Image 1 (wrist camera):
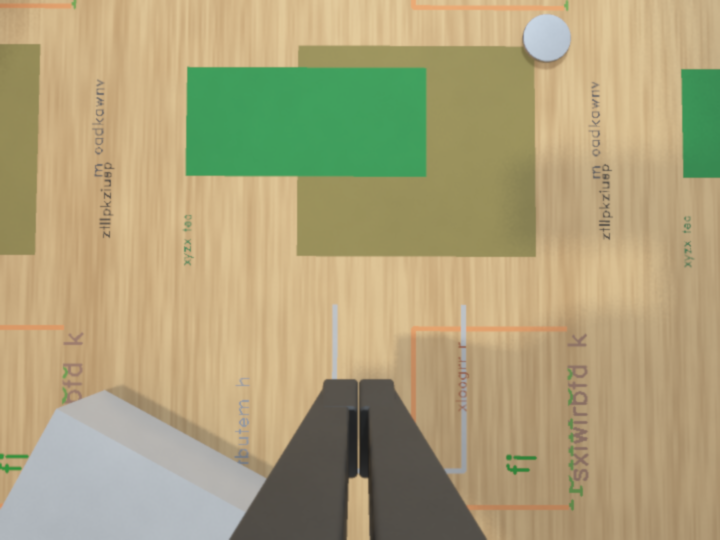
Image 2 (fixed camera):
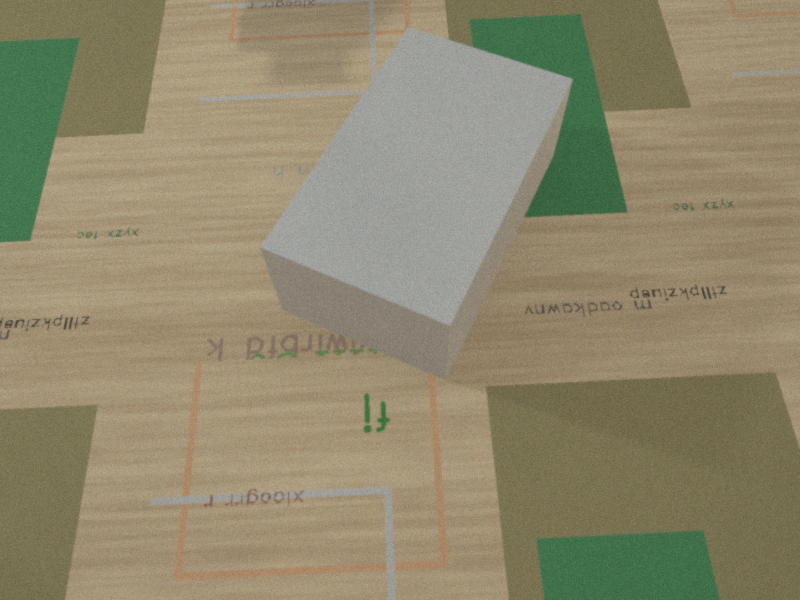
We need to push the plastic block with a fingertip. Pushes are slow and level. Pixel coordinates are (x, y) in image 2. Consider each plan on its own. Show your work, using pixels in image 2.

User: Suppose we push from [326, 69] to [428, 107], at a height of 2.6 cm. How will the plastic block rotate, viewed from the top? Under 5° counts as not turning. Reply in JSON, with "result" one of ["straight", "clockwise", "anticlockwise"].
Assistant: Center of mass: [425, 195]
Looking along the push, its line passes 2.3 cm left of the center of mass.
Pushing on the left turns it clockwise.
Answer: {"result": "clockwise"}

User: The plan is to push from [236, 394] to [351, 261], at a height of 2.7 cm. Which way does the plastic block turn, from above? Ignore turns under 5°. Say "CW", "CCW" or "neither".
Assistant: Center of mass: [425, 195]
The line of the push goes through the center of mass.
That leaves almost no lever to turn it.
Answer: neither
